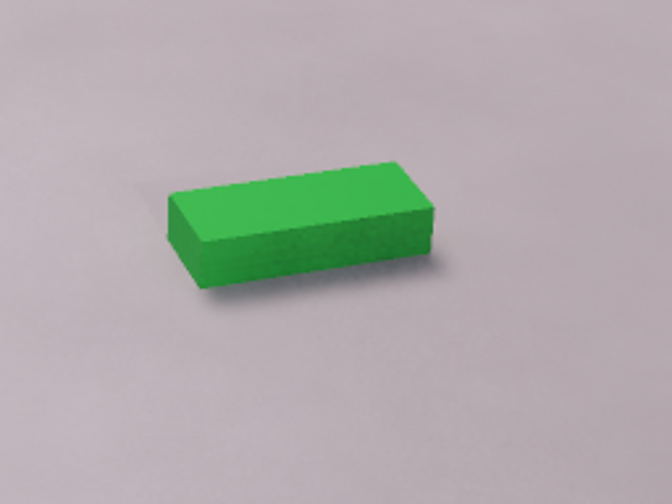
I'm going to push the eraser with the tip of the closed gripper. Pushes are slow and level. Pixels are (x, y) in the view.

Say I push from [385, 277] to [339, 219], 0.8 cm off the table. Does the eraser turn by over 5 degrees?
Yes.
